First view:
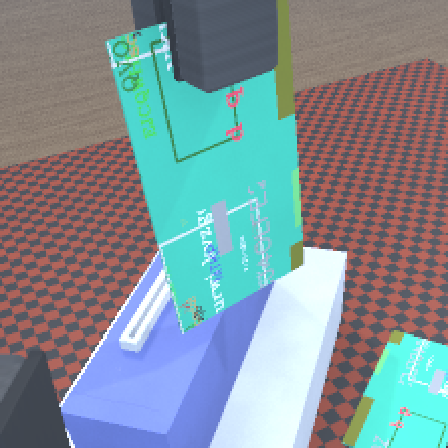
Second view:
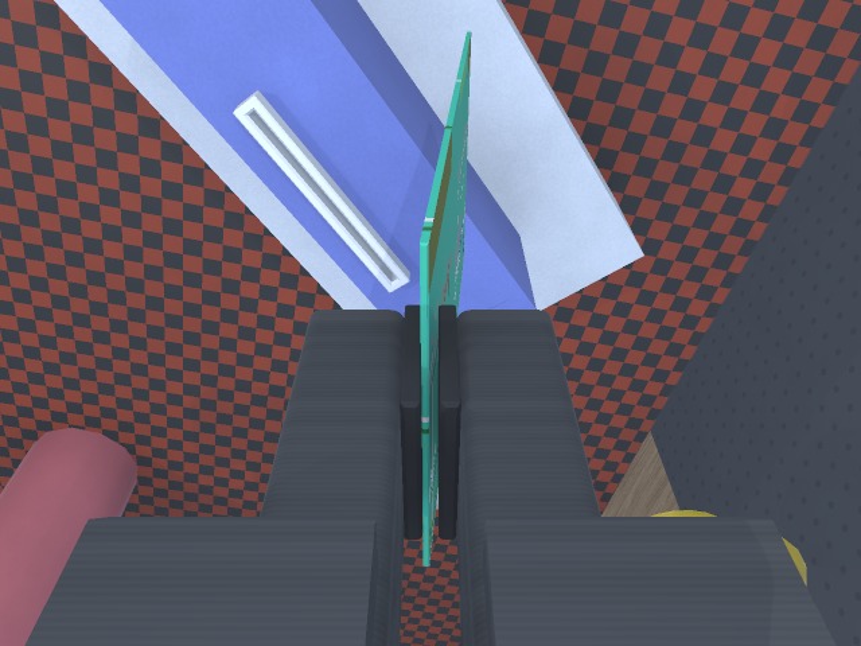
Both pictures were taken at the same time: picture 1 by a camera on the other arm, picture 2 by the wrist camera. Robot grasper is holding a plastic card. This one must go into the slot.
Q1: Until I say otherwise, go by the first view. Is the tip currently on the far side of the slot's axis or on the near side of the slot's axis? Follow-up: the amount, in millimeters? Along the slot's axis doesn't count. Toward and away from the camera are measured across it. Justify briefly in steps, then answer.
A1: The first view: tip at [245, 296], slot at [160, 286]
The second view: tip at [465, 158], slot at [328, 204]
Let g be the gap along the axis, d the offset away from the first view's camera, and s the offset to the right in the first view
s ≈ 29.6 mm
In the first view it looks -8.8 mm out along the axis: 0.78 g + 0.62 d - 0.05 s = -8.8
In the second view it looks 26.4 mm across the axis (right is positive): -0.98 d + 0.2 s = 26.4
Solving: g = 7.2 mm, d = -20.9 mm
=> 20.9 mm to the near side
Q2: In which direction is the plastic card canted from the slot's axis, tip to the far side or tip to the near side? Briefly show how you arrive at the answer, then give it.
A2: Tip at [245, 296]
50 mm back along its center line: [224, 155]
If it were straight, that would be at [236, 160]
The difference has a component of 6.9 px to the far side
At about 1.75 px/mm, that's 6.9 / 1.75 = 3.9 mm
Its tail end leans asin(3.9 / 50) = 4° that way, so its tip points to the near side
=> near side
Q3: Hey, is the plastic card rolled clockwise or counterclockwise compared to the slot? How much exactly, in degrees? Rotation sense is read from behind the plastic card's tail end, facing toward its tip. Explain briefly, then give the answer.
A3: Across its tip, its midline runs from [185, 332] to [300, 265]
Matched to the slot, that would run from [222, 345] to [265, 255]
So it's rolled about 35° clockwise
=> 35° clockwise
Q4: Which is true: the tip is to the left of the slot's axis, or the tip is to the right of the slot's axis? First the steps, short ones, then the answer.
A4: Tip at [245, 296], slot at [160, 286]
Gap along the axis ≈ 7.2 mm
Pushed straight in, it lands at [246, 312]
Its miss has a component of 81.5 px right
Scale that way ≈ 2.75 px/mm
Offset = 81.5 / 2.75 = 29.6 mm
=> right
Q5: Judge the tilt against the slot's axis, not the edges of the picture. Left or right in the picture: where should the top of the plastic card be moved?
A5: Right
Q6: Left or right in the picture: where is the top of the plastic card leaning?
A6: Left
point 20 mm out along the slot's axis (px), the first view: [151, 241]
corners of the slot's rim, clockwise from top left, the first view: [183, 243], [188, 244], [133, 336], [128, 335]
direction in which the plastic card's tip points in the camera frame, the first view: [0.11, 0.73, 0.68]
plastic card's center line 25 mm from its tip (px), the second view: [457, 209]
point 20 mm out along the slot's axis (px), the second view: [317, 244]
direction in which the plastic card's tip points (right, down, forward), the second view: [0.10, -0.59, 0.80]
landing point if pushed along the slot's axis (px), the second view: [463, 146]
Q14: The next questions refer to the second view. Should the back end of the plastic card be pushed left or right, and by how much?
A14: Right, 6°
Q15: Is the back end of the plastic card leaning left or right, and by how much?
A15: Left, 6°
